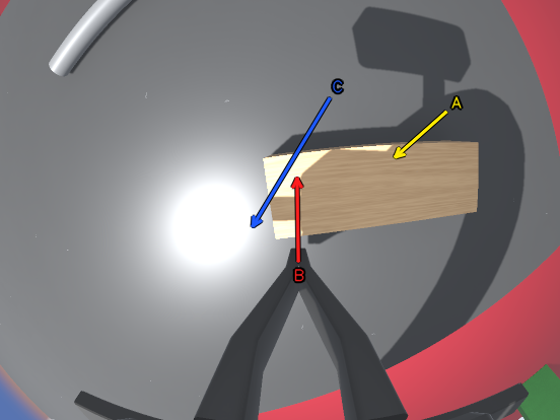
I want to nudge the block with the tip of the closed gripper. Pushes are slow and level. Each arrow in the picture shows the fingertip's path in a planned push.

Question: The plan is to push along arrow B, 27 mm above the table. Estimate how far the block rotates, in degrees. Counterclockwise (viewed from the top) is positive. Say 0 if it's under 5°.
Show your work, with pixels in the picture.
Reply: The push goes from (298, 261) to (297, 178).
In the picture, it goes mostly up.
The center of mass is at (377, 181). Projected to the push's height, it's at (382, 183).
The push's line passes left of the center of mass.
Pushing up, left of the center of mass, turns it clockwise.
Answer: -26
